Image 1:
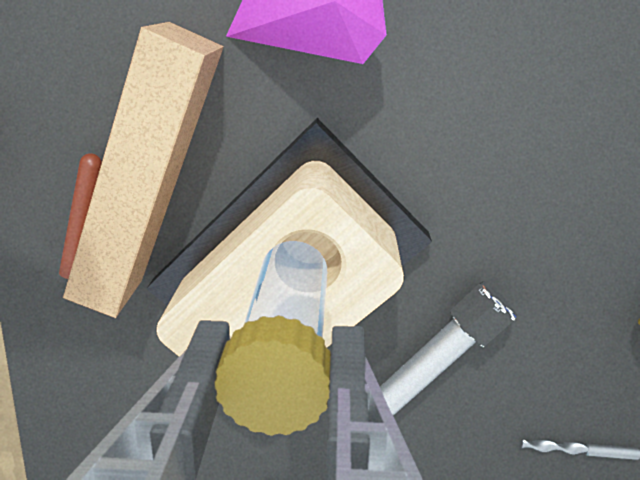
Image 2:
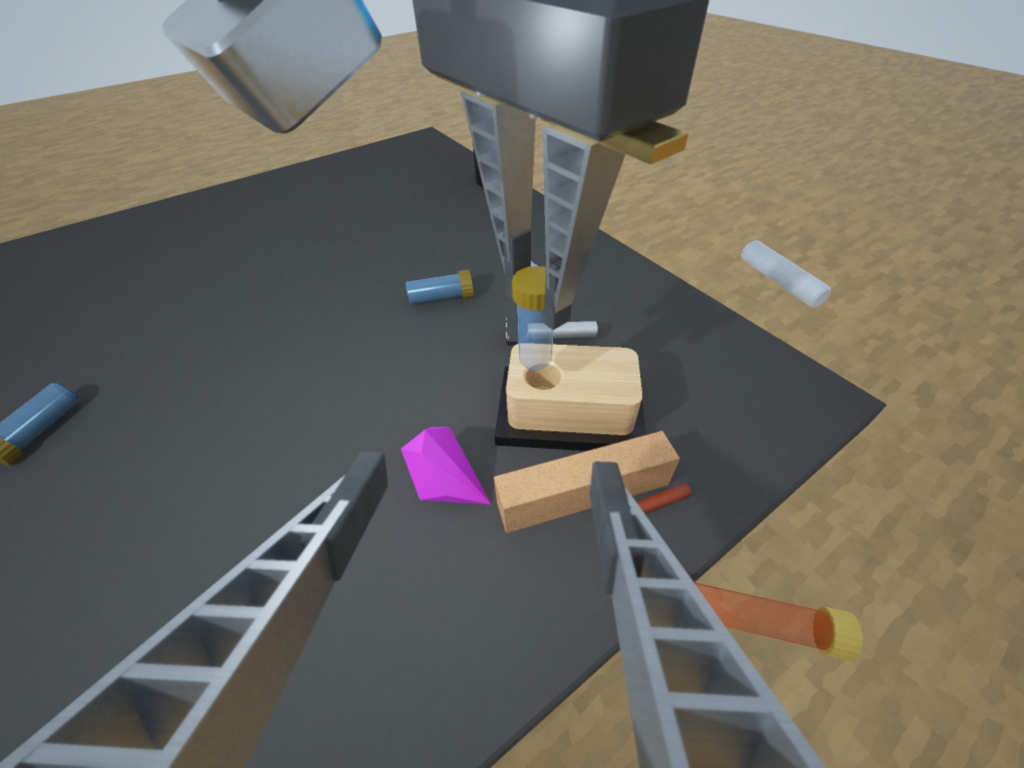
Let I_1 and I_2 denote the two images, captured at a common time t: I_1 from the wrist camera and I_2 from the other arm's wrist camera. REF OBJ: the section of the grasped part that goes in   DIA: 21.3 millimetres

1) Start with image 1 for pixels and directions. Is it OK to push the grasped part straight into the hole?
No. Move the grasped part 4.2 mm right and 9.5 mm farther from the camera. Then slide it straight in.
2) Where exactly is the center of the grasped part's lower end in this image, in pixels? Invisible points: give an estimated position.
[294, 269]
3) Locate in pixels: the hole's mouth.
[307, 265]
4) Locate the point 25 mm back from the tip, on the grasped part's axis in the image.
[287, 309]
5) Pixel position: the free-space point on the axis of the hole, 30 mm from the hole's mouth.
[302, 306]
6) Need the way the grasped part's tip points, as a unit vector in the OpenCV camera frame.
[0.04, -0.40, 0.92]
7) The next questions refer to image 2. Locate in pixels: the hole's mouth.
[543, 374]
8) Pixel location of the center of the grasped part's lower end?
[535, 359]
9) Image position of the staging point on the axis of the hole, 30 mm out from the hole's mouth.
[544, 342]
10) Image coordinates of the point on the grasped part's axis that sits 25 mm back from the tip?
[535, 329]
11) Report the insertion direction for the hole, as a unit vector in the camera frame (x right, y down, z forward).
[0.02, 0.66, 0.75]
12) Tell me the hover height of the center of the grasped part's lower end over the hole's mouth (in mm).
24.0
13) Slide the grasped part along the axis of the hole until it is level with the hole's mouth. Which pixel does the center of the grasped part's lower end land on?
[535, 383]
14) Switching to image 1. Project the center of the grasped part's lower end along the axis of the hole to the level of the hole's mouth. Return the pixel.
[300, 240]
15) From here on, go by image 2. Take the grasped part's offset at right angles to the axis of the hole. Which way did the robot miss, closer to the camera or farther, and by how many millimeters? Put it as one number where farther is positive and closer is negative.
-8.8 mm
